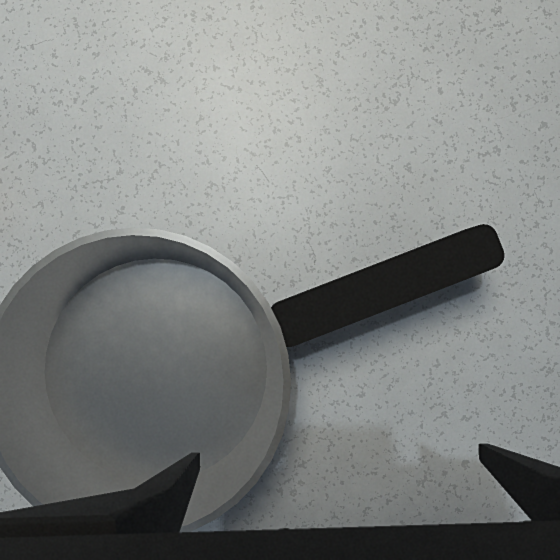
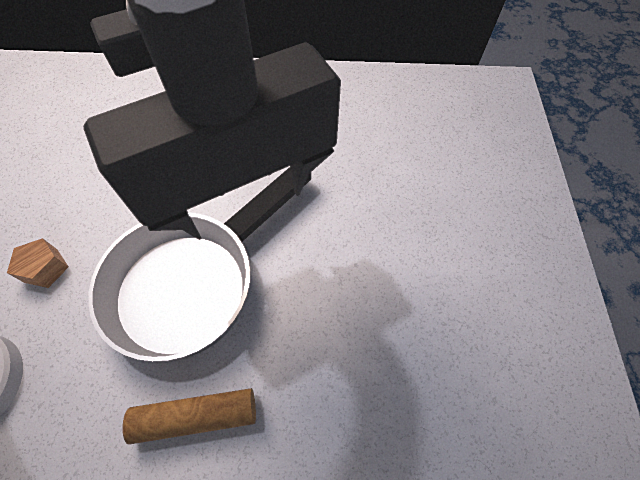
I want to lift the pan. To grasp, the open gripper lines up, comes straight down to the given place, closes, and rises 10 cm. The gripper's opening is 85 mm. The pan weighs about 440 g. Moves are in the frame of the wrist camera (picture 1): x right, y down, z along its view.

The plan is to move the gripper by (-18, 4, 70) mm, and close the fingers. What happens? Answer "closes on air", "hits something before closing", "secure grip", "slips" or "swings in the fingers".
swings in the fingers
